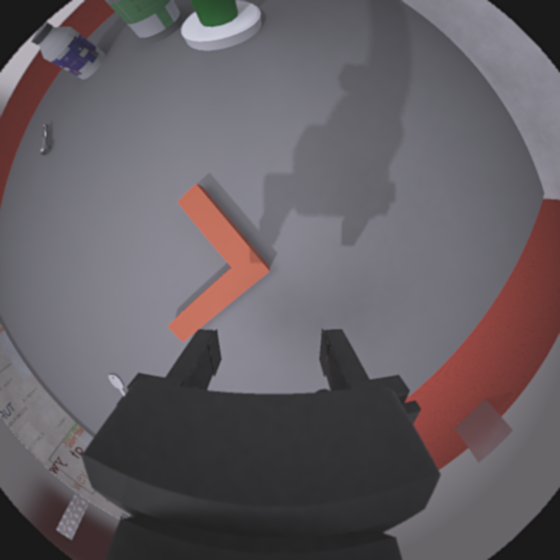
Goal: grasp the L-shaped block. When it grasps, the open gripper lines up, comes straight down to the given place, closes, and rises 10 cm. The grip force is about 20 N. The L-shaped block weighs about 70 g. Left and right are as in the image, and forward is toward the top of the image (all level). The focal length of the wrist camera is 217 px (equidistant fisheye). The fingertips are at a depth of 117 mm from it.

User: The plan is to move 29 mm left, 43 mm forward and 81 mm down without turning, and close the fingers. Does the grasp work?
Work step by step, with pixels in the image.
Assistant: Open fingertips: (208, 251) and (272, 249)
Their height above the table: 6 mm
Way in: clear.
The fingers overlap it by 13 mm from their tips.
Width at the pads: 43 mm
Once gripped, the pads press on it head-on.
Weight: about 70 g
Center of mass: (214, 270), 28 mm horizontally from the middle of where it's gripped
The pads can hold that.
Answer: Yes.

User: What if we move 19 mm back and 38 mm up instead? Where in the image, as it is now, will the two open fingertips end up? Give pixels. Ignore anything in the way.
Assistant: (208, 415) and (328, 417)

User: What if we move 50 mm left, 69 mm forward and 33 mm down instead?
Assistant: (157, 224) and (235, 218)

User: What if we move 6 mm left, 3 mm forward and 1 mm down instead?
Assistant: (209, 338) and (309, 338)

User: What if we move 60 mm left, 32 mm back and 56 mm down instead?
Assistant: (176, 337) and (235, 340)
